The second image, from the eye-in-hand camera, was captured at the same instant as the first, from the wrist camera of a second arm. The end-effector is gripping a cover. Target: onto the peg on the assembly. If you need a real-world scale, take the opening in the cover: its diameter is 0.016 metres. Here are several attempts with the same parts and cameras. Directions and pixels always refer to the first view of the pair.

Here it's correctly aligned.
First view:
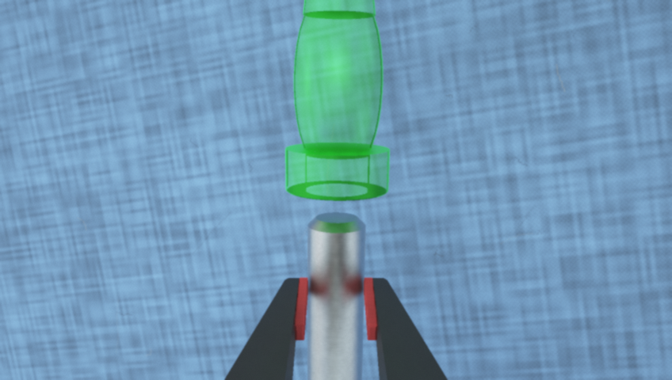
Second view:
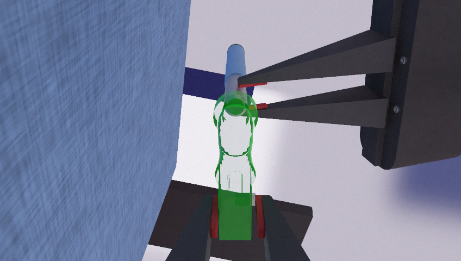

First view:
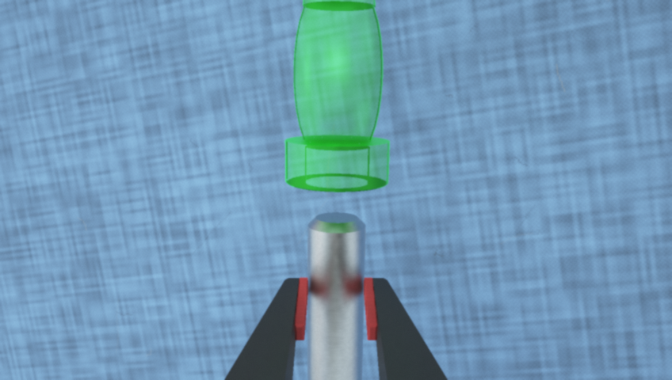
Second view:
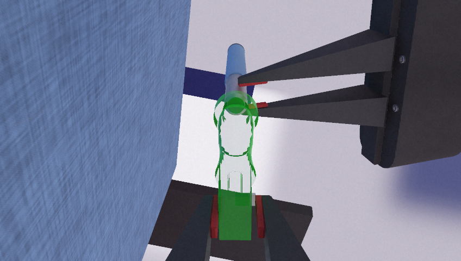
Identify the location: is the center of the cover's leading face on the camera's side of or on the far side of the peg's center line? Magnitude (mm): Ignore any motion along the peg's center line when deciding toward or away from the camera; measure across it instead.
0 mm

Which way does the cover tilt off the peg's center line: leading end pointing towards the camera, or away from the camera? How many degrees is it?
0°
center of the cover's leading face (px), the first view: (337, 181)
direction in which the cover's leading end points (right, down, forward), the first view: [-0.01, 0.98, 0.20]

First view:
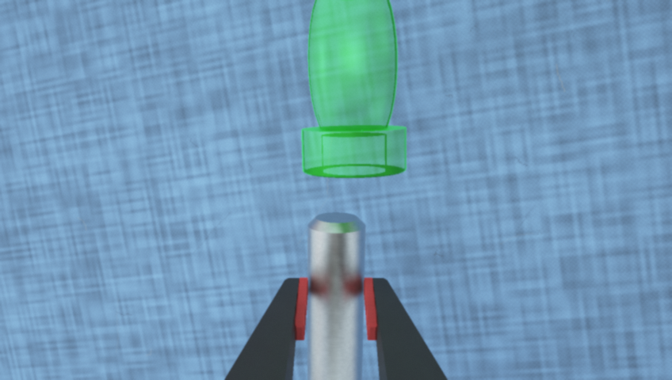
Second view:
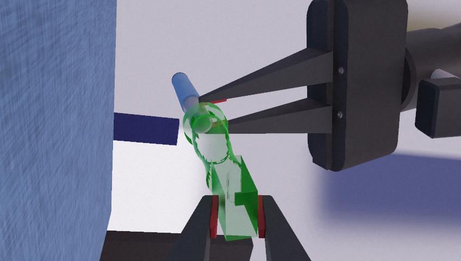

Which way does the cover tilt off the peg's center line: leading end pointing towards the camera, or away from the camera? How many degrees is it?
1° towards
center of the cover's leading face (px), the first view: (354, 170)
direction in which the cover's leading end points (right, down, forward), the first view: [0.02, 0.98, 0.18]

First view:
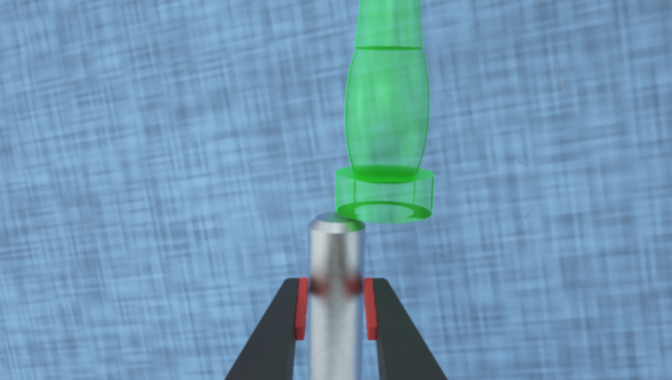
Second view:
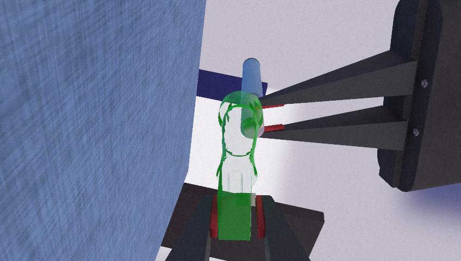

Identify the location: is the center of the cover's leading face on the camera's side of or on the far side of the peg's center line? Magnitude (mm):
7 mm to the far side

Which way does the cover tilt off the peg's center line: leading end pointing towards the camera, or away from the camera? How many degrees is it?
0°
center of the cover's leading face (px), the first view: (383, 211)
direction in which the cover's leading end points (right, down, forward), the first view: [-0.01, 0.98, 0.20]
